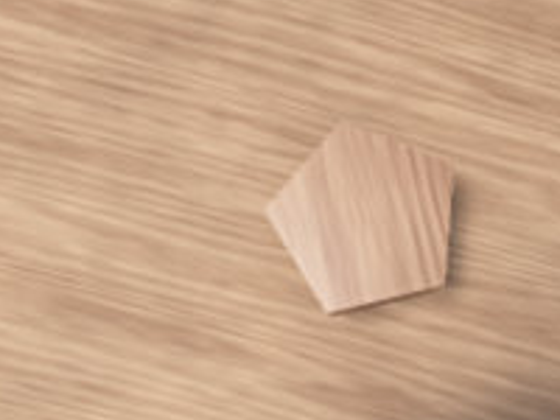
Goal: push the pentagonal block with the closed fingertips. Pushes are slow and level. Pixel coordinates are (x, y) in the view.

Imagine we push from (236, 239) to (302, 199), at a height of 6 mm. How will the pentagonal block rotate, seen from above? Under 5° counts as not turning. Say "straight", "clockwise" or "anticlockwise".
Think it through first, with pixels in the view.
In the view, it goes mostly right.
The center of mass is at (366, 226).
The push's line passes above the center of mass.
Pushing right, above the center of mass, turns it clockwise.
Answer: clockwise
